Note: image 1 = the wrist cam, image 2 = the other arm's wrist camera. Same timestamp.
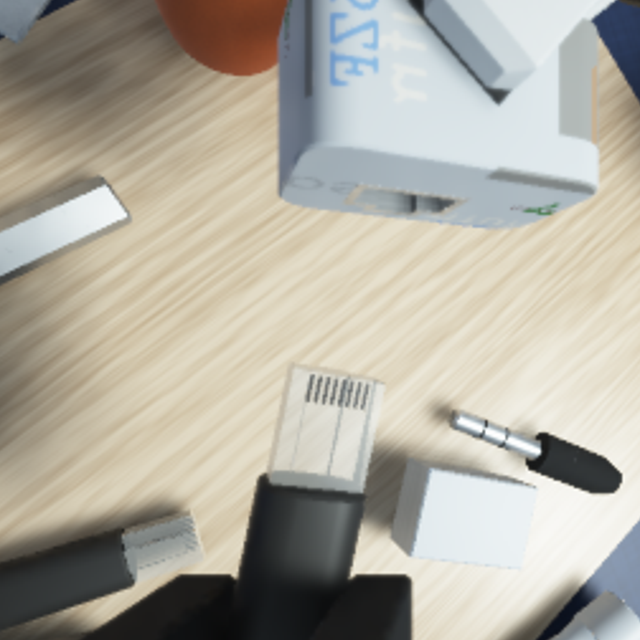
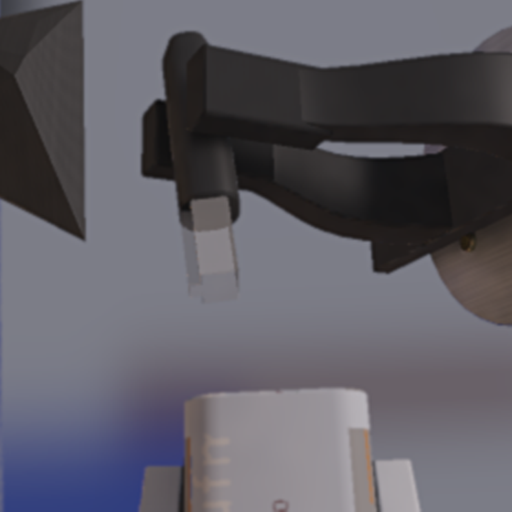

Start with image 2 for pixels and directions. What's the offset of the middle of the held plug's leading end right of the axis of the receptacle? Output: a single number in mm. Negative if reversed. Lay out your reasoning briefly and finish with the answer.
Tip at (220, 288), receptacle at (251, 414)
Gap along the axis ≈ 22.2 mm
Pushed straight in, it lands at (222, 422)
Its miss has a component of 29.3 px left
Scale that way ≈ 6.24 px/mm
Offset = 29.3 / 6.24 = 4.7 mm
Answer: -4.7
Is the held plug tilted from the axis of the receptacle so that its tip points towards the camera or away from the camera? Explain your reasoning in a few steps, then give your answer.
Tip at (220, 288)
50 mm back along its center line: (189, 67)
If it were straight, that would be at (215, 40)
The difference has a component of 21.5 px away from the camera
At about 2.39 px/mm, that's 21.5 / 2.39 = 9.0 mm
Its rear end leans asin(9.0 / 50) = 10° that way, so its tip points towards the camera
Answer: Towards
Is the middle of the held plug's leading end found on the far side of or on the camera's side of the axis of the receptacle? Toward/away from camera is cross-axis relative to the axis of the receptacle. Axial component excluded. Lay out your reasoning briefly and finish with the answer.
Image 2: tip at (220, 288), receptacle at (251, 414)
Image 1: tip at (337, 372), receptacle at (405, 201)
Let g be the gap along the axis, d the offset away from image 2's camera, and s the offset to the right in image 2
s ≈ -4.7 mm
In image 2 it looks 21.0 mm out along the axis: 0.99 g - 0.14 d = 21.0
In image 1 it looks -8.8 mm across the axis (right is positive): -0.96 d + 0.29 s = -8.8
Solving: g = 22.3 mm, d = 7.7 mm
Answer: Far side
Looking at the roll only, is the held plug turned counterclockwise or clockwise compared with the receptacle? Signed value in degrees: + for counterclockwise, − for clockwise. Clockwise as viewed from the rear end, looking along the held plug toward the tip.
2
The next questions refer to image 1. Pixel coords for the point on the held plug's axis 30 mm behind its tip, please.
(290, 593)
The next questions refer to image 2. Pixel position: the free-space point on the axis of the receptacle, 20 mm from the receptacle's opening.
(247, 287)
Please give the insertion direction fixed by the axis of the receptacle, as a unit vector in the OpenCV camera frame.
[0.05, 0.88, -0.47]
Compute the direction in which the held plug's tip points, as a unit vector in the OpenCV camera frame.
[0.16, 0.78, -0.61]
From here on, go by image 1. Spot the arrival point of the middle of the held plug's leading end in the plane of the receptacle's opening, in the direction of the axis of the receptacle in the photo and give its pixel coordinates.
(337, 203)
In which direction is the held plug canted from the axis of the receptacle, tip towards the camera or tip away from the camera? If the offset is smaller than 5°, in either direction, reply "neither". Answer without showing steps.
neither
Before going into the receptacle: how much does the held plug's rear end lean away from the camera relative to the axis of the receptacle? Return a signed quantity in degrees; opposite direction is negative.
4
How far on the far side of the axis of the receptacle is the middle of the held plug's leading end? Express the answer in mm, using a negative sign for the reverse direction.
2.7
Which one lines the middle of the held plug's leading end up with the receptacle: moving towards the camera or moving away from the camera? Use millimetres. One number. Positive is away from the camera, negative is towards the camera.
-2.7
